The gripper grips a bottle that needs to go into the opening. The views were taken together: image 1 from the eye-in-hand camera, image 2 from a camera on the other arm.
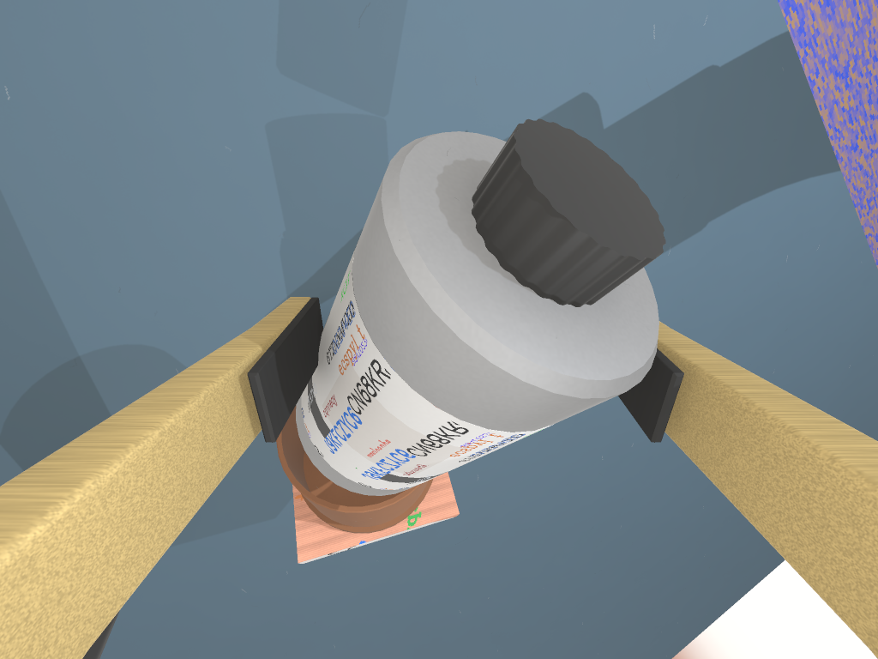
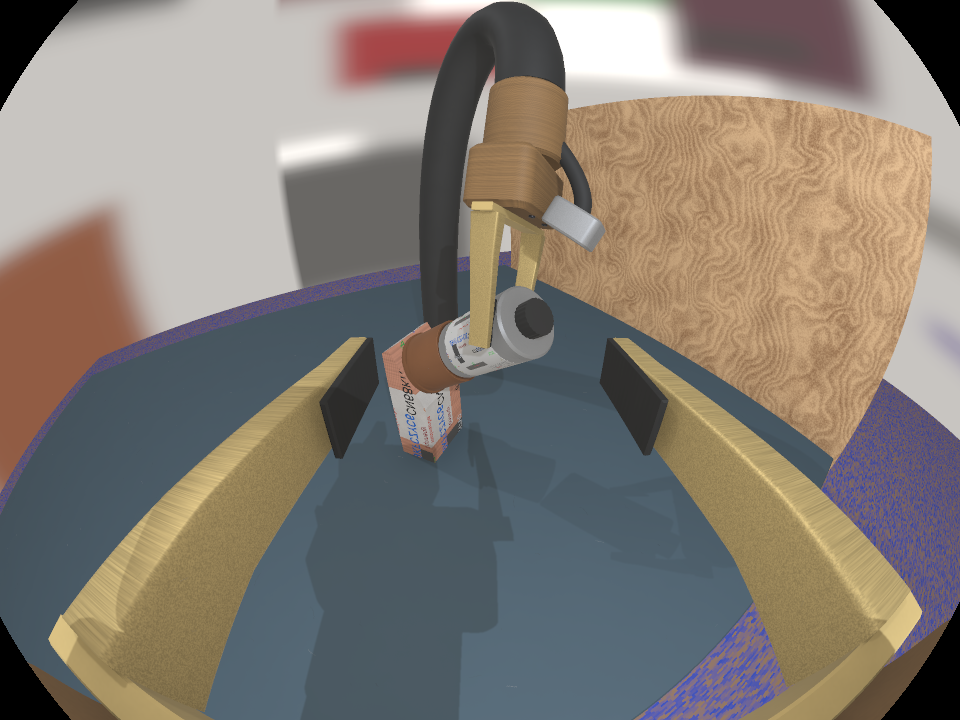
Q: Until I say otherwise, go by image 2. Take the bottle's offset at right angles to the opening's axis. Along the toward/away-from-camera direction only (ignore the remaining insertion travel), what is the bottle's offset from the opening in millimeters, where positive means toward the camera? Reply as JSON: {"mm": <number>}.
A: {"mm": 5.7}
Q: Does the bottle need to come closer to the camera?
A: No.
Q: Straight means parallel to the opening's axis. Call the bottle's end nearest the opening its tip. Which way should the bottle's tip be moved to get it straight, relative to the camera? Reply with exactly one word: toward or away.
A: toward
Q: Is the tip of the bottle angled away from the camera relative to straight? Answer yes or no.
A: yes
